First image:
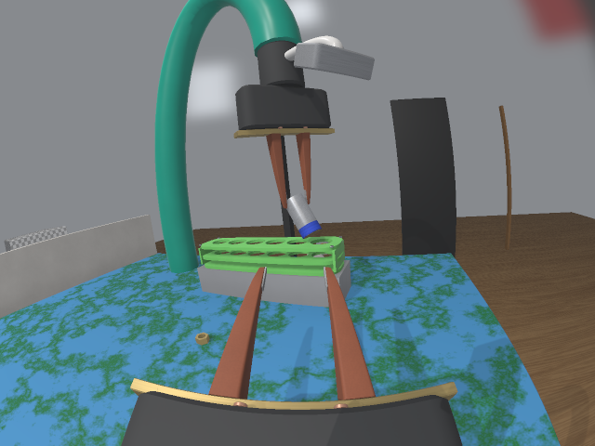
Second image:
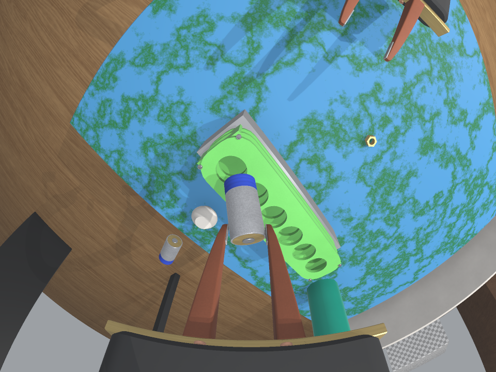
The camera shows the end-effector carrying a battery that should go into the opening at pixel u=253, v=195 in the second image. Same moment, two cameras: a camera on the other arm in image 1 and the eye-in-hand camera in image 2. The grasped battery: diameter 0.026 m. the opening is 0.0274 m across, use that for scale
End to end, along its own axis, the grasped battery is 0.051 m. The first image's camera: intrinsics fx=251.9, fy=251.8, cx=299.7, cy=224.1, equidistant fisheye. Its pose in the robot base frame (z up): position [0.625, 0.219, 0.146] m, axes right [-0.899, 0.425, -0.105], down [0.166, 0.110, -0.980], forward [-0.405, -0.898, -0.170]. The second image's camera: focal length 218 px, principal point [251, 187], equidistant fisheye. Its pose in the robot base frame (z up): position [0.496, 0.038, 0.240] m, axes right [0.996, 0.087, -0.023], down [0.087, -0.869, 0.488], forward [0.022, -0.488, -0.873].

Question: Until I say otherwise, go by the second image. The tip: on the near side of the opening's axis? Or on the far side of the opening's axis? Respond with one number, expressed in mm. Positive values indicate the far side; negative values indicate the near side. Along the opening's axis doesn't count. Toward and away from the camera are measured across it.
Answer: -17.7
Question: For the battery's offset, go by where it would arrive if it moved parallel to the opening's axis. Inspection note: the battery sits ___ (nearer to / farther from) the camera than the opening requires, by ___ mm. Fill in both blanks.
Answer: Nearer to, 17.7 mm
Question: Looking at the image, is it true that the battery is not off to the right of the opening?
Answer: Yes
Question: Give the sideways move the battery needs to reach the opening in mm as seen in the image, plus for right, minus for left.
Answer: +12.9 mm
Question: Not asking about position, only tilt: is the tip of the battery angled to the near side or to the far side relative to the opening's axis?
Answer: near side
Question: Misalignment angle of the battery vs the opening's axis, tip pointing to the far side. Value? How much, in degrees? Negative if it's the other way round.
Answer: -28
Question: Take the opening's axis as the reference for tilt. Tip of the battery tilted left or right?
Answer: Left
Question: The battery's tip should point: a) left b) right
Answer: b
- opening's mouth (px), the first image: [297, 241]
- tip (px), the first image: [312, 233]
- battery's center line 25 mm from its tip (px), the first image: [302, 216]
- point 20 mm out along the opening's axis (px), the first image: [295, 226]
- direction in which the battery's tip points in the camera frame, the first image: [0.48, 0.86, -0.18]
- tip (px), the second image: [239, 182]
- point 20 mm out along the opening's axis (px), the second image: [253, 208]
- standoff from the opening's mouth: 10.2 mm
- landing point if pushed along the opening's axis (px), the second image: [240, 177]
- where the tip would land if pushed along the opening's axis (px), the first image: [313, 242]
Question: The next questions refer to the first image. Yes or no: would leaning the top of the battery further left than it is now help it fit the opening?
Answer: no
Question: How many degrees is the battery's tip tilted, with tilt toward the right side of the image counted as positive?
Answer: 23°
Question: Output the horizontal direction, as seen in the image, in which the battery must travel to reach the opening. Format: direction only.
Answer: left
